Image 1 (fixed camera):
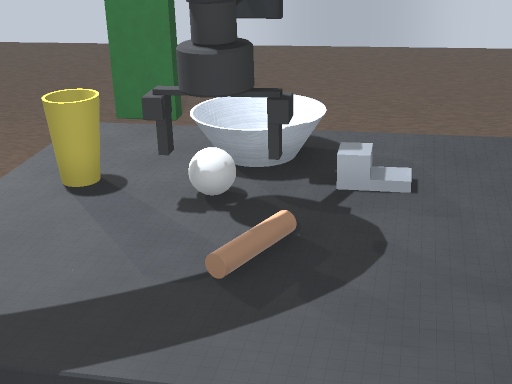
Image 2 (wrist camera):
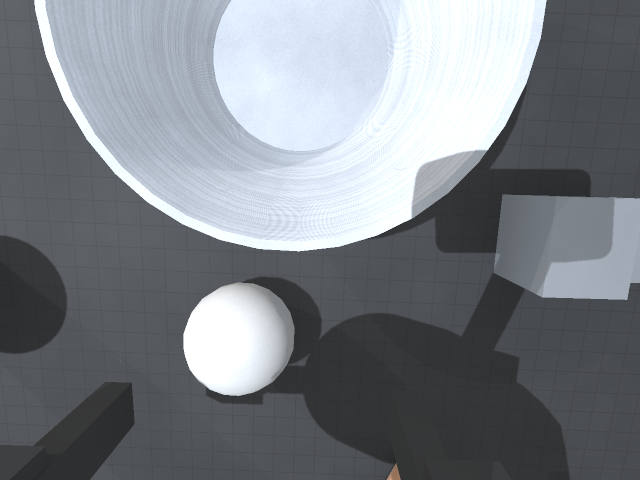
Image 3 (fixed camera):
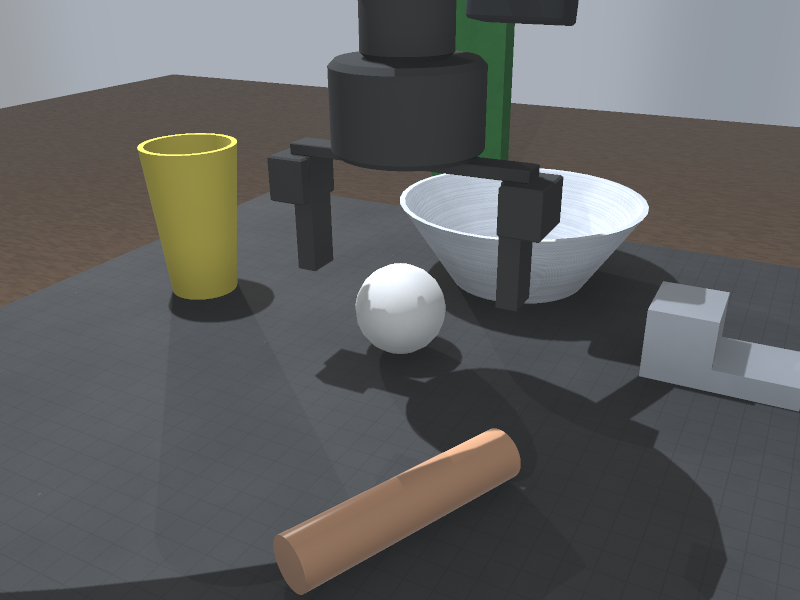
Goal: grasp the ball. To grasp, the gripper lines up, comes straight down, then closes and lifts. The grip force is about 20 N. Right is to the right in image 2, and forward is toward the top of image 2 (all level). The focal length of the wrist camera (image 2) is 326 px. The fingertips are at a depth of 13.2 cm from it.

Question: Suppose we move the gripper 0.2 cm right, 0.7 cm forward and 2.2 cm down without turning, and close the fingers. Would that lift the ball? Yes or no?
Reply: Yes

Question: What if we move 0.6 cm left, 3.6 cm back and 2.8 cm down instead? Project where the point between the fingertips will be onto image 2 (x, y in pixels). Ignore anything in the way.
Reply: (261, 435)
